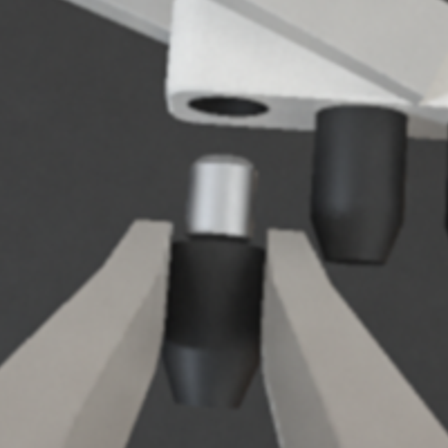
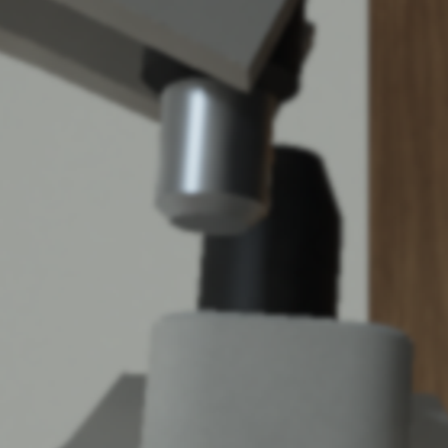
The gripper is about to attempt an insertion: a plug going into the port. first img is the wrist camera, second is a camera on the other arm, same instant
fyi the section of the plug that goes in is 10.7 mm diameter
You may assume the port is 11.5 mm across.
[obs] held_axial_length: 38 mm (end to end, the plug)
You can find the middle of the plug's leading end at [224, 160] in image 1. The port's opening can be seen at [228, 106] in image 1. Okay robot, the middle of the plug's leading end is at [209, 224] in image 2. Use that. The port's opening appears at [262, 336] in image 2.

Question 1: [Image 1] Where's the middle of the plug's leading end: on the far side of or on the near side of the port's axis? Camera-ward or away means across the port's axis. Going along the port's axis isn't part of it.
near side
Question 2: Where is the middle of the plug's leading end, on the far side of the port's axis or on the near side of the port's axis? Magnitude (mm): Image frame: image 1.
near side, 5.7 mm
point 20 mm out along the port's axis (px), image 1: [219, 225]
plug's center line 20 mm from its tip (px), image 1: [215, 285]
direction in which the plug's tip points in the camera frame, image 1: [0.07, -0.98, 0.17]
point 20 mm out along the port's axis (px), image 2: [277, 129]
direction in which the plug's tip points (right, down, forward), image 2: [-0.07, 0.98, -0.20]
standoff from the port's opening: 10.2 mm
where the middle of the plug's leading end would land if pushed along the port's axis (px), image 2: [200, 332]
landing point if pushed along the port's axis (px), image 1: [228, 97]
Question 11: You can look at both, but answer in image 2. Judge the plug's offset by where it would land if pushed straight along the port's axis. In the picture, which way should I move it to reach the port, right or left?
right
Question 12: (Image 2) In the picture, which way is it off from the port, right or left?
left
